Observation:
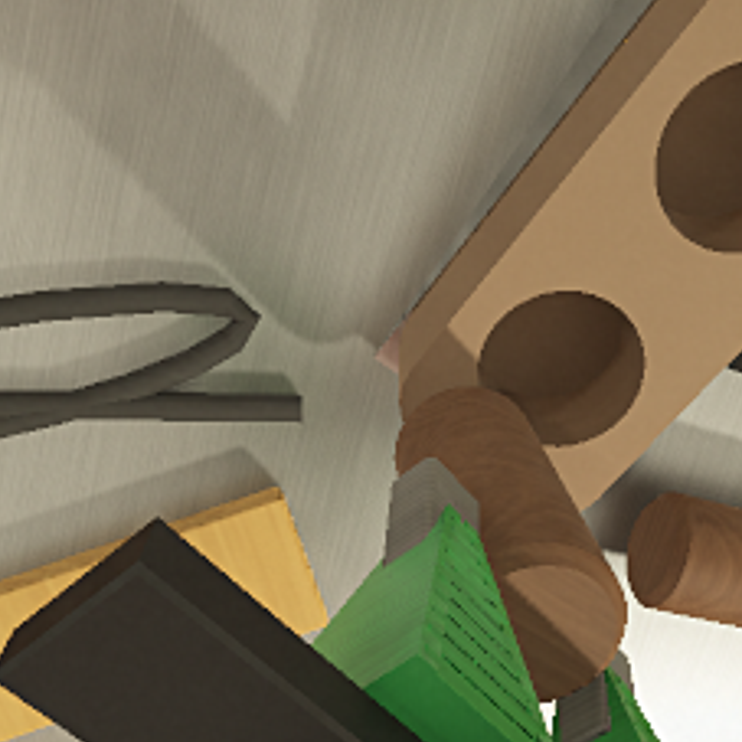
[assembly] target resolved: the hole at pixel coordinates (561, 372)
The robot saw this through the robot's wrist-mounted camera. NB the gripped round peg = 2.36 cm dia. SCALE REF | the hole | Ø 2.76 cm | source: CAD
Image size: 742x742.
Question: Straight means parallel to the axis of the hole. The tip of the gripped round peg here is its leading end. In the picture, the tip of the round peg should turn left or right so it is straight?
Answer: right
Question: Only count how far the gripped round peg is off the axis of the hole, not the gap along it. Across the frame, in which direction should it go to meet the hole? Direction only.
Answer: right
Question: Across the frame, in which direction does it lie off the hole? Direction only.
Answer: left
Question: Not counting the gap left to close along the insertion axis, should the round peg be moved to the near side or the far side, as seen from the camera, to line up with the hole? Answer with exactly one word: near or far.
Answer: near
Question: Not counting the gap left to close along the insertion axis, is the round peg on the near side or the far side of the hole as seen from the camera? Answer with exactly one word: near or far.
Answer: far
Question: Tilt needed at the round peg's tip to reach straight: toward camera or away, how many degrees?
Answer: Toward, 4°
